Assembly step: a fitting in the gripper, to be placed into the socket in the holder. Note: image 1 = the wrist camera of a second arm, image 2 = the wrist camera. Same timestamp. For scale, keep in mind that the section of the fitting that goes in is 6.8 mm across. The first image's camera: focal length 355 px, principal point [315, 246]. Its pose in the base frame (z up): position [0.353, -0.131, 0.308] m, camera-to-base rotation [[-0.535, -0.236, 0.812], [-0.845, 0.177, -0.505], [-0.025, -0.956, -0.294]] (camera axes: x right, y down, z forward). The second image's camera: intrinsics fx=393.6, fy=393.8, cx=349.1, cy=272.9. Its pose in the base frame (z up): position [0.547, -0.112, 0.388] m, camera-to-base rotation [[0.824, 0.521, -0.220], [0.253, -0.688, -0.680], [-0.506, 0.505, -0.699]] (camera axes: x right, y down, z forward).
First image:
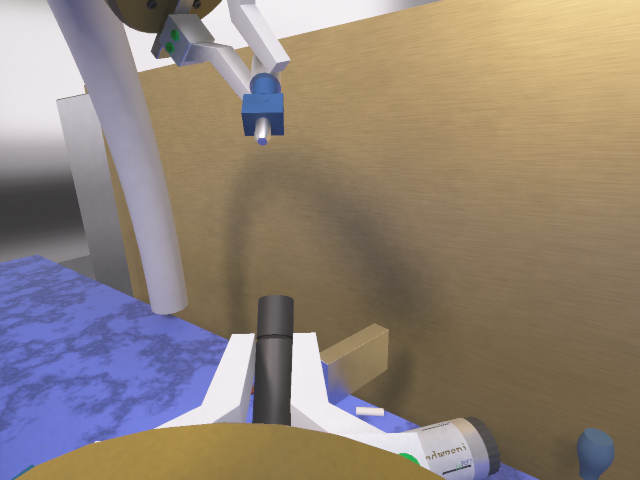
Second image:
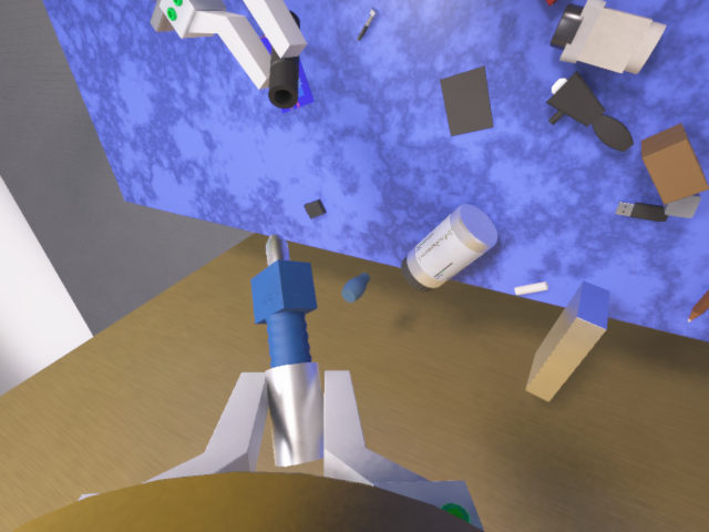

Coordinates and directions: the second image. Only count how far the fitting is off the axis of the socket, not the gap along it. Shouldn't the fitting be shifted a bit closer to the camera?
No

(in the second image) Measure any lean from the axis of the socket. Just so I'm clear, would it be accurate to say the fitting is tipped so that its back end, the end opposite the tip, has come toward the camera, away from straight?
No

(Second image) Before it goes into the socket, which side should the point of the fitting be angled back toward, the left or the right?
It should be angled back toward the right.

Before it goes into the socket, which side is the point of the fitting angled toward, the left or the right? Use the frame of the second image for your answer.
It's angled toward the left.
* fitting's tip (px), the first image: [262, 141]
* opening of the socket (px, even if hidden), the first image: [276, 300]
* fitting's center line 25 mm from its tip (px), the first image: [264, 107]
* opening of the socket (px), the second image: [283, 97]
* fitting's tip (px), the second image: [275, 236]
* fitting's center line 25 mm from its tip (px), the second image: [285, 313]
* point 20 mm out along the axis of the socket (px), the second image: [281, 136]
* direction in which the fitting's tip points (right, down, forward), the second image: [-0.17, -0.94, 0.30]
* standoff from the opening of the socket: 67.5 mm
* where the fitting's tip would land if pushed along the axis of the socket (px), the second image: [283, 80]
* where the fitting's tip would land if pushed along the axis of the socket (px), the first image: [253, 297]
